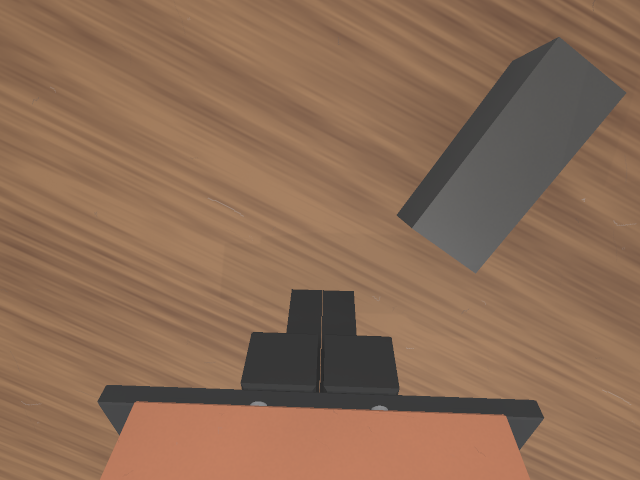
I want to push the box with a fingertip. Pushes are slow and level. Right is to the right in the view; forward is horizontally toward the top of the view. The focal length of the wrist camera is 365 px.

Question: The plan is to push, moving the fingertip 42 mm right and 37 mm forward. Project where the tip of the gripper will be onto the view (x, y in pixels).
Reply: (433, 214)

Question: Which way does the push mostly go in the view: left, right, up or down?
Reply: right

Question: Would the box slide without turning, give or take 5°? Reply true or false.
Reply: true
